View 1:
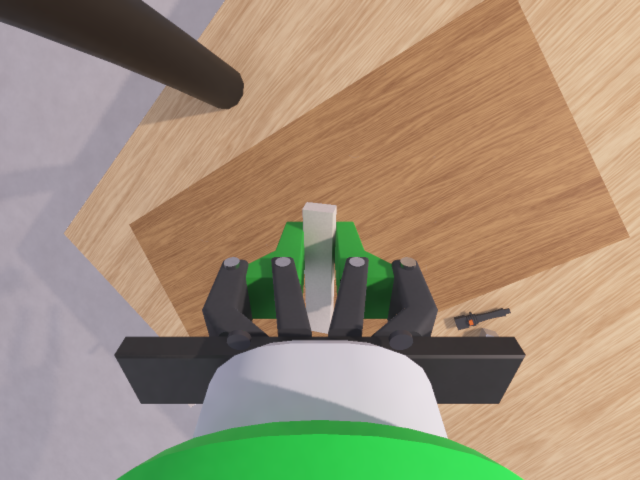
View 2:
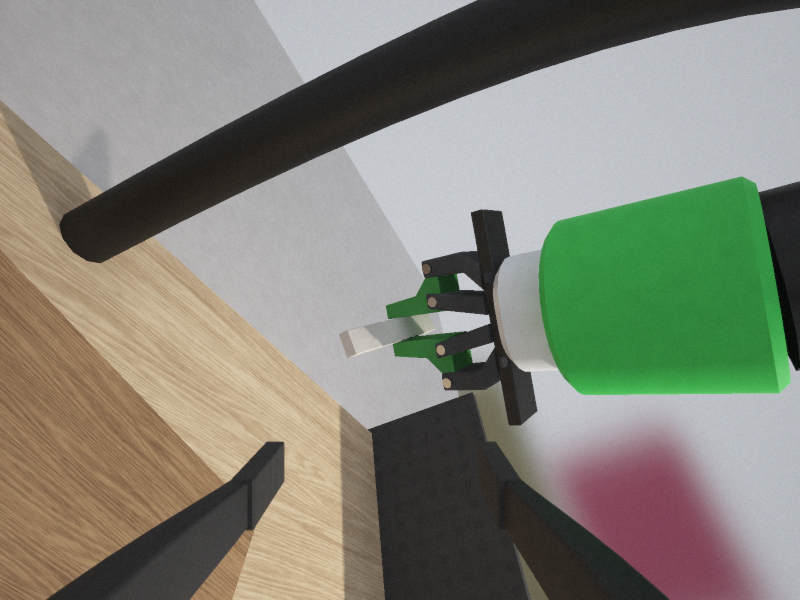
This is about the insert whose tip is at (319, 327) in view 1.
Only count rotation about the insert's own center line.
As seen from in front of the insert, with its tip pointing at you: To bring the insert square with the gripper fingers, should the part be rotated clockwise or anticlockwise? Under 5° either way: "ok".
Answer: clockwise
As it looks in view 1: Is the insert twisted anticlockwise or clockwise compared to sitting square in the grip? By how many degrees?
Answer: 14° clockwise
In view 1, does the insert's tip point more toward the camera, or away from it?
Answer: away
